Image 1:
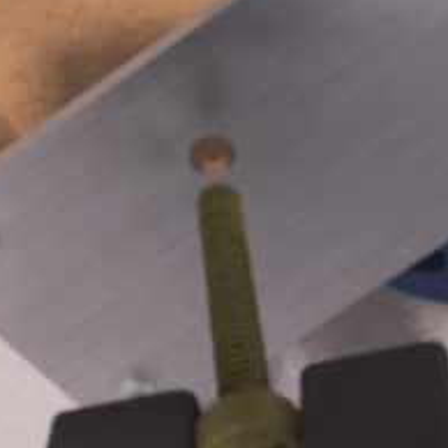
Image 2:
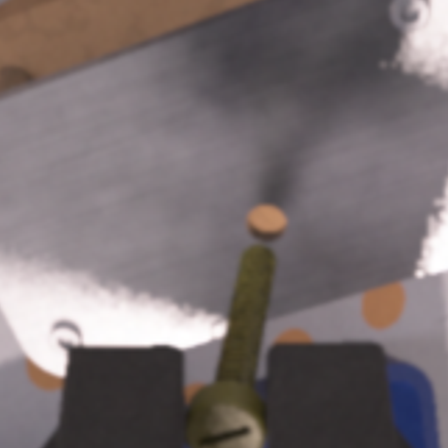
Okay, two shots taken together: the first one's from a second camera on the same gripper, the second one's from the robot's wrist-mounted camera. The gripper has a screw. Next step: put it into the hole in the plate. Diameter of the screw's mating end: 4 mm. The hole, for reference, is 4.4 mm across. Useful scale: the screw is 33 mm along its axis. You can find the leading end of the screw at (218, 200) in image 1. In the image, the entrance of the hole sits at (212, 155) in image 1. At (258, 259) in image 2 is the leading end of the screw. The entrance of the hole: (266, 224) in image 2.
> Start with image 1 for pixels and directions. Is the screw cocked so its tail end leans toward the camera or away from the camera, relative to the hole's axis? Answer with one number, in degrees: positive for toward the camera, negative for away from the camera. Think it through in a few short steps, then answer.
If it were straight, the screw would be seen about 34° from end-on
It's seen about 34° from end-on
Its tail end leans 34 - 34 = 0°
Final answer: 0
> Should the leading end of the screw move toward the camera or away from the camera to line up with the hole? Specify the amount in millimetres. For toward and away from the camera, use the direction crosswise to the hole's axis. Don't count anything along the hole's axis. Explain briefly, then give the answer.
Image 1: tip at (218, 200), hole at (212, 155)
Image 2: tip at (258, 259), hole at (266, 224)
Let g be the gap along the axis, d the offset away from image 1's camera, and s the offset to the right in image 1
s ≈ 0.0 mm
In image 1 it looks 3.9 mm out along the axis: 0.53 g + 0.85 d = 3.9
In image 2 it looks 3.7 mm out along the axis: 0.48 g - 0.88 d + 0.03 s = 3.7
Solving: g = 7.5 mm, d = -0.1 mm
Final answer: away, 0.1 mm
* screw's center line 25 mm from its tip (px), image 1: (244, 390)
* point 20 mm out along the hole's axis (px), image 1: (230, 287)
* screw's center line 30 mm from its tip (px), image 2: (226, 420)
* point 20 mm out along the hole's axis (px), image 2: (246, 319)
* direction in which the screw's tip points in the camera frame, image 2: [0.12, -0.59, 0.80]
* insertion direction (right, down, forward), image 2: [0.12, -0.59, 0.80]
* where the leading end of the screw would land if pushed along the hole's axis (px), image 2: (265, 225)
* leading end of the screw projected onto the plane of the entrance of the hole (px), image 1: (212, 154)
